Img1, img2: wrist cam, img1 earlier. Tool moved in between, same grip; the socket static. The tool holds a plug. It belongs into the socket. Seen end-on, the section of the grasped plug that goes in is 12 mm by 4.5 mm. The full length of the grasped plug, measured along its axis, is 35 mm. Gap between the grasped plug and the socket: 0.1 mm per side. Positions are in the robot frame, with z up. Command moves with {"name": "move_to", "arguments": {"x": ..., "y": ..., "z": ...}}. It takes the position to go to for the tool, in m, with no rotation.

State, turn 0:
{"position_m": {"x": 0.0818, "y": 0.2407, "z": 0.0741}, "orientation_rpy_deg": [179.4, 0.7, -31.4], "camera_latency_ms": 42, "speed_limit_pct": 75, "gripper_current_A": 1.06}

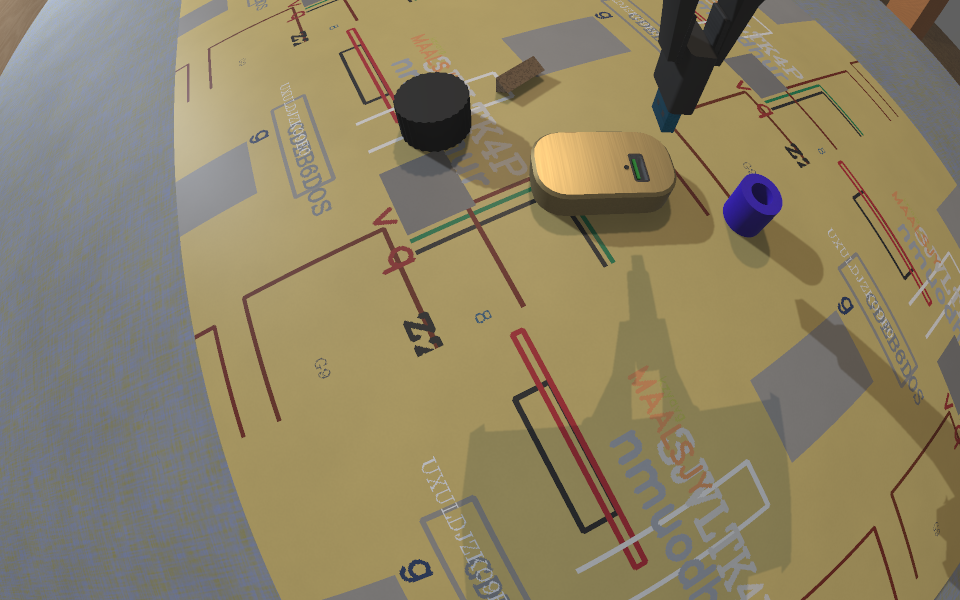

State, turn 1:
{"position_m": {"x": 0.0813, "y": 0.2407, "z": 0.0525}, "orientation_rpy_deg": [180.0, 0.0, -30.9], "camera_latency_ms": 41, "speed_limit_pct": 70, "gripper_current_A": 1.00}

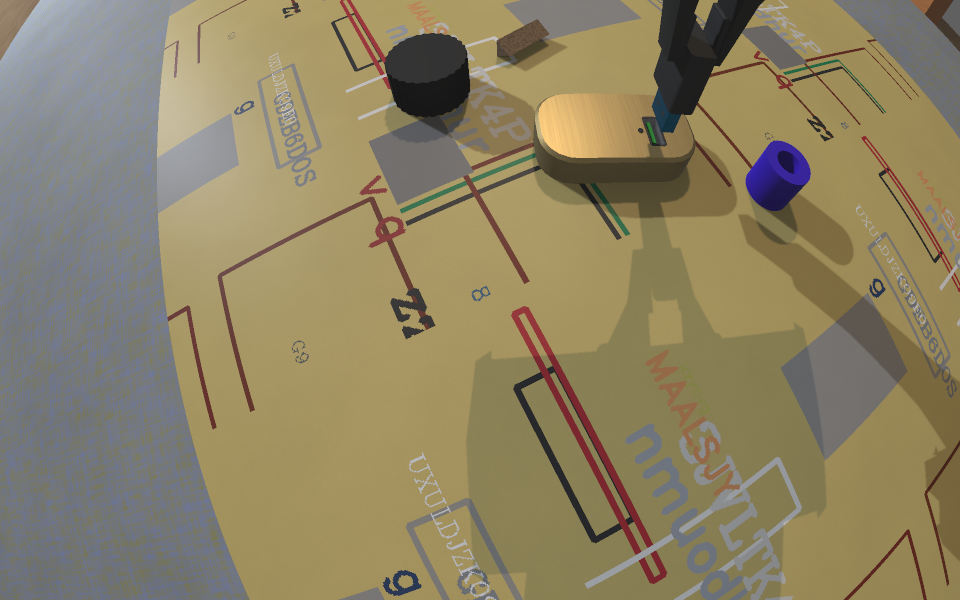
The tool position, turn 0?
{"x": 0.0818, "y": 0.2407, "z": 0.0741}
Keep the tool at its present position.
{"name": "move_to", "arguments": {"x": 0.0813, "y": 0.2407, "z": 0.0525}}
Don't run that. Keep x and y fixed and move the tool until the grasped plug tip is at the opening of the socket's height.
{"name": "move_to", "arguments": {"x": 0.0813, "y": 0.2407, "z": 0.0420}}
